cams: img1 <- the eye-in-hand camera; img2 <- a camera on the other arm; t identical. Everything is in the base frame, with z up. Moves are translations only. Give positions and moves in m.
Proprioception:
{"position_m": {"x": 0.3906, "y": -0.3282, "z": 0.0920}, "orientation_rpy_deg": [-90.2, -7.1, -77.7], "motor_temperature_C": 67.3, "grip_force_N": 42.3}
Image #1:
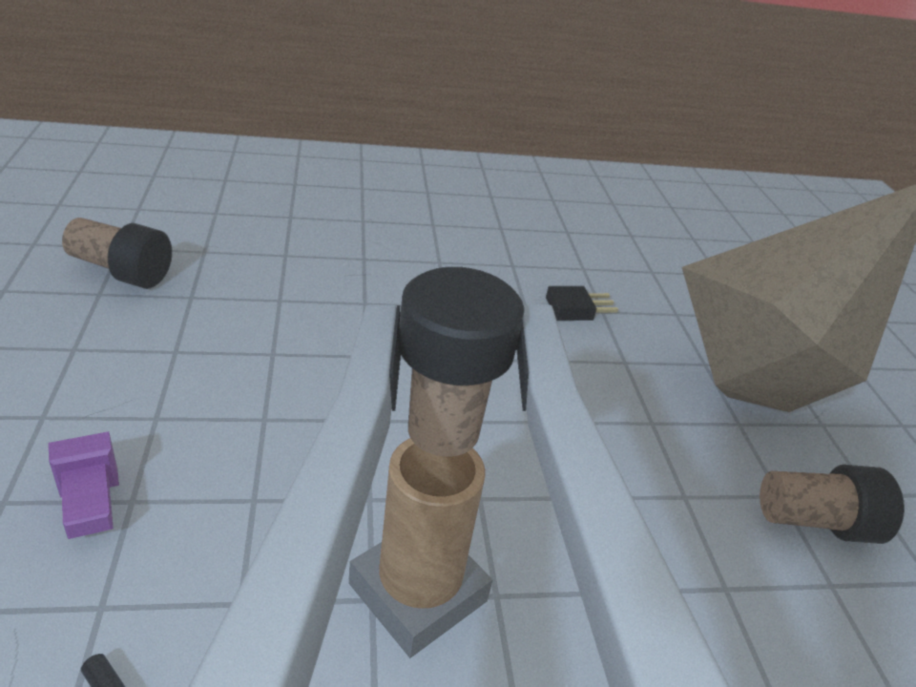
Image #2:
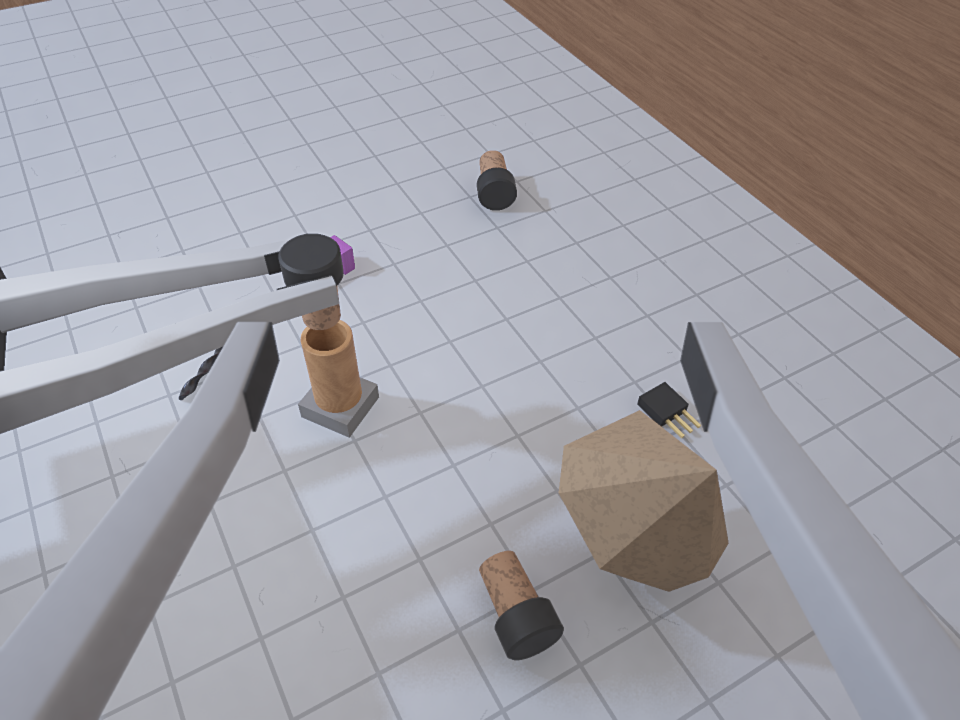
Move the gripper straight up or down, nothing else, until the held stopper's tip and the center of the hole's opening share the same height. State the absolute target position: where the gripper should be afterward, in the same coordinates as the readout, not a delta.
{"x": 0.3906, "y": -0.3282, "z": 0.0802}
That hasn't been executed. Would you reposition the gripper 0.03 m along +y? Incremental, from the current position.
{"x": 0.0000, "y": 0.0300, "z": 0.0000}
